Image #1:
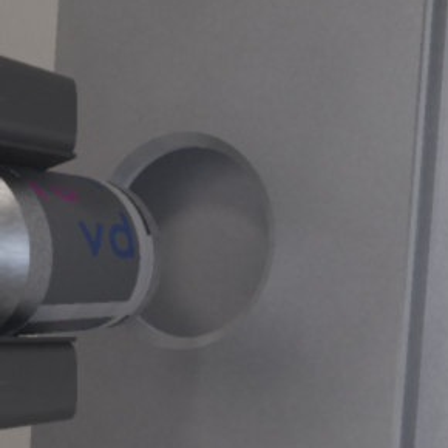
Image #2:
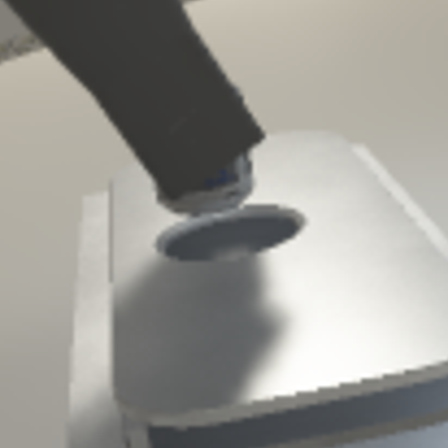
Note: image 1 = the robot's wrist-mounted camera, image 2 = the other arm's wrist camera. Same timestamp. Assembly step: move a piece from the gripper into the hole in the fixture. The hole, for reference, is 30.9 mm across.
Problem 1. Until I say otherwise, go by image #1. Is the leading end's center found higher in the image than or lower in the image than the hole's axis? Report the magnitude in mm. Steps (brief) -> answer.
Leading end at (110, 255), hole at (179, 240)
Gap along the axis ≈ 9.3 mm
Pushed straight in, it lands at (156, 261)
Its miss has a component of 24.7 px toward the bottom of the picture
Scale that way ≈ 6.29 px/mm
Offset = 24.7 / 6.29 = 3.9 mm
Final answer: Lower, 3.9 mm
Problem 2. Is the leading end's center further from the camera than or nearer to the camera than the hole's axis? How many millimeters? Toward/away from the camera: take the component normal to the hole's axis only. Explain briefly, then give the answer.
Image #1: leading end at (110, 255), hole at (179, 240)
Image #2: leading end at (206, 200), hole at (230, 231)
Let g be the gap along the axis, d the offset away from image #1's camera, and s the offset downward in image #1
s ≈ 3.9 mm
In image #1 it looks 8.8 mm out along the axis: 0.64 g + 0.77 d - 0.02 s = 8.8
In image #2 it looks 7.6 mm out along the axis: 0.94 g + 0.01 d - 0.33 s = 7.6
Solving: g = 9.4 mm, d = 3.7 mm
Final answer: Further, 3.7 mm
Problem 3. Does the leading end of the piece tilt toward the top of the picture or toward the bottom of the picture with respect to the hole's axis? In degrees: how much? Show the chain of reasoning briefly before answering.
Leading end at (110, 255)
10 mm back along its center line: (52, 252)
If it were straight, that would be at (51, 246)
The difference has a component of 6.1 px toward the bottom of the picture
At about 7.46 px/mm, that's 6.1 / 7.46 = 0.8 mm
Its rear end leans asin(0.8 / 10) = 5° that way, so its leading end points toward the top of the picture
Final answer: Up, 5°
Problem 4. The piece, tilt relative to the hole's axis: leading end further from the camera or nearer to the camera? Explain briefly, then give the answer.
If it were straight, the piece would be seen about 44° from end-on
It's seen about 43° from end-on
Its rear end leans 44 - 43 = 1° nearer to the camera, so its leading end points further from the camera
Final answer: Further
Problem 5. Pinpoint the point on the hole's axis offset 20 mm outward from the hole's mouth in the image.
(74, 220)
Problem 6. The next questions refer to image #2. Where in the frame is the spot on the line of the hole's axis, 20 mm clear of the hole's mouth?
(215, 146)
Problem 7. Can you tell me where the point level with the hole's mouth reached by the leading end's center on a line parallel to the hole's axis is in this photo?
(213, 239)
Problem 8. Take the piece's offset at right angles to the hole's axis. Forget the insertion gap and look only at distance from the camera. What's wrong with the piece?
Too close to the camera.
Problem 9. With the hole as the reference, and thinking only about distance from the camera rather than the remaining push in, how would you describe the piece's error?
Closer to the camera than the target
